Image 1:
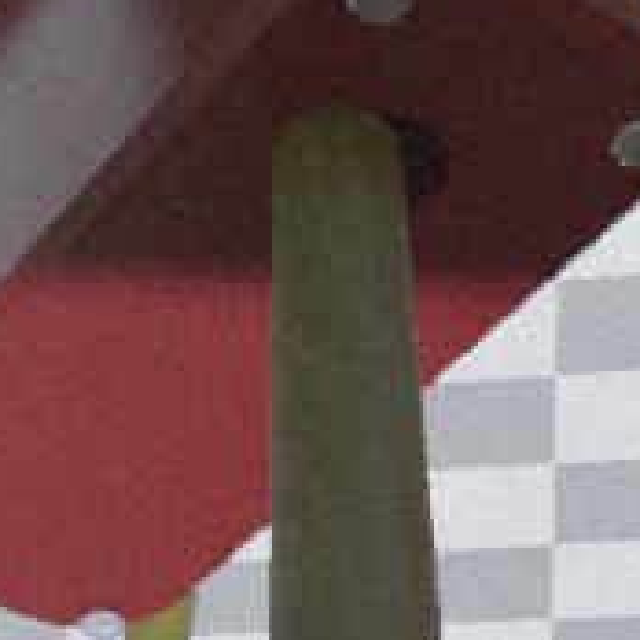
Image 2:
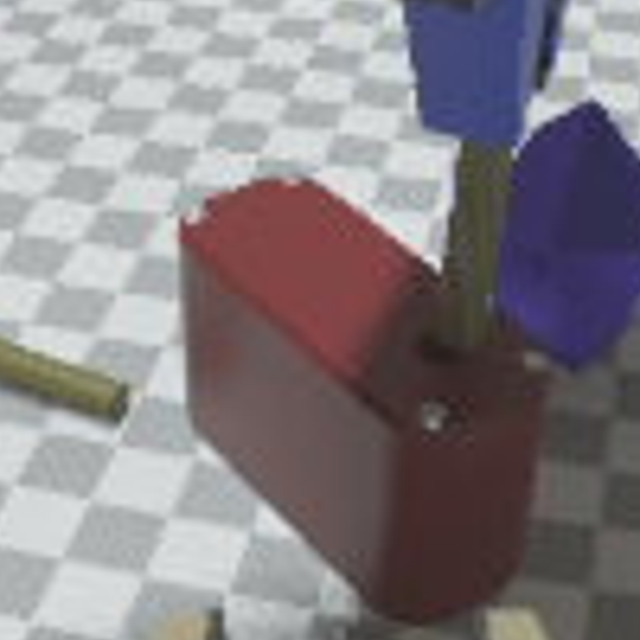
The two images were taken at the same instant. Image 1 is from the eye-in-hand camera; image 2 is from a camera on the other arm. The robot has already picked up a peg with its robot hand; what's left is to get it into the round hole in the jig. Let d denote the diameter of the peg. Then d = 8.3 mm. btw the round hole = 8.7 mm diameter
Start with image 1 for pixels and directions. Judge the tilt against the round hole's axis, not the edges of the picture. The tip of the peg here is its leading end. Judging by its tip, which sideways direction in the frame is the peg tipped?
Right
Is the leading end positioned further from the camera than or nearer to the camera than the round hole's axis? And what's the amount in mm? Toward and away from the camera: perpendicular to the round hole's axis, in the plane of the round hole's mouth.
nearer, 2.4 mm
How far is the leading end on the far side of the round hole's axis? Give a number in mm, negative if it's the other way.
-2.4
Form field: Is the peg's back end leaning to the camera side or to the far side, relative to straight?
The back end leans 2° to the camera side.
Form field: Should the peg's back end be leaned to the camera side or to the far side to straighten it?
The back end should be leaned 2° to the far side.
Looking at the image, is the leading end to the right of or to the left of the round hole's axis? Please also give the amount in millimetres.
left, 3.1 mm
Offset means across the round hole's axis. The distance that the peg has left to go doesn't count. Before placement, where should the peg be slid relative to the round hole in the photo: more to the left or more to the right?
It should be slid more to the right.
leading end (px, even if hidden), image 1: [336, 148]
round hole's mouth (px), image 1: [385, 165]
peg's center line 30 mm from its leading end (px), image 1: [351, 537]
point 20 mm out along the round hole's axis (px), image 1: [421, 410]
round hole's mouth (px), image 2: [441, 348]
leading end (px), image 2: [458, 337]
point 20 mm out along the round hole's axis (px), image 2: [450, 246]
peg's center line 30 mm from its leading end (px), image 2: [481, 175]
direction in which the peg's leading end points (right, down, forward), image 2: [-0.07, 0.85, 0.52]
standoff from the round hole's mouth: 0.4 mm
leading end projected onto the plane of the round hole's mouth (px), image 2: [458, 338]
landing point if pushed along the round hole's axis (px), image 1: [335, 144]
